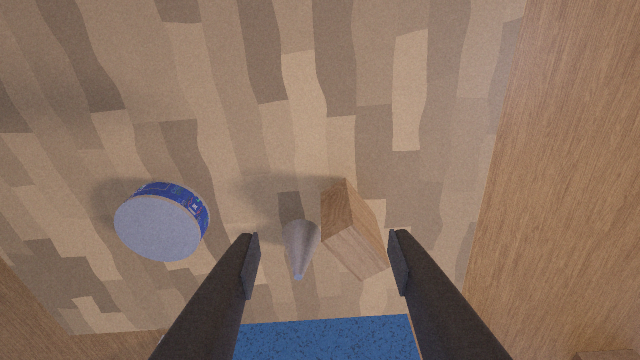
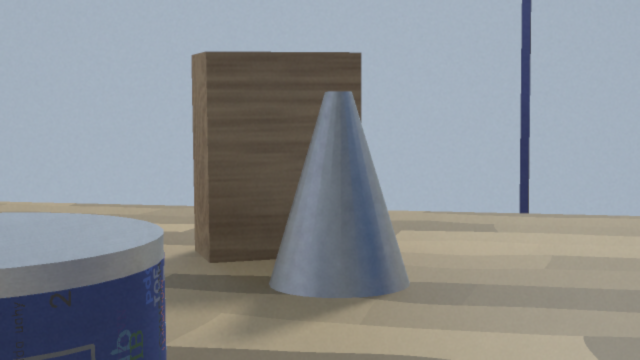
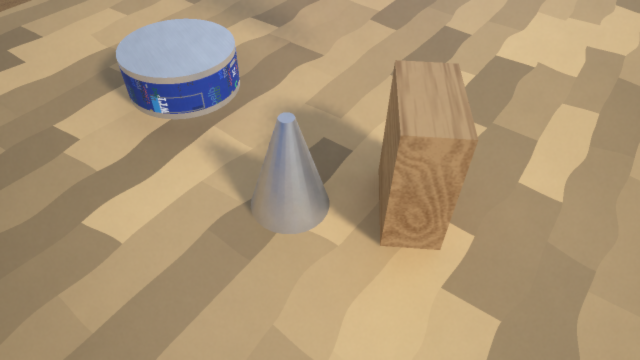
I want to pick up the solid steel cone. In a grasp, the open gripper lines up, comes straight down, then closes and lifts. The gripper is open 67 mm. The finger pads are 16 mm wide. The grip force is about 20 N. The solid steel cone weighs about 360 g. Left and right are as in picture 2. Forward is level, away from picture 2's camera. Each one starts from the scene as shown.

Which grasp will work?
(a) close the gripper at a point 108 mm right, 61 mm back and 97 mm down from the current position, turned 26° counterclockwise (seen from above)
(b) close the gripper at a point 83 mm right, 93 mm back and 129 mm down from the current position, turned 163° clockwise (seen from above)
(a)
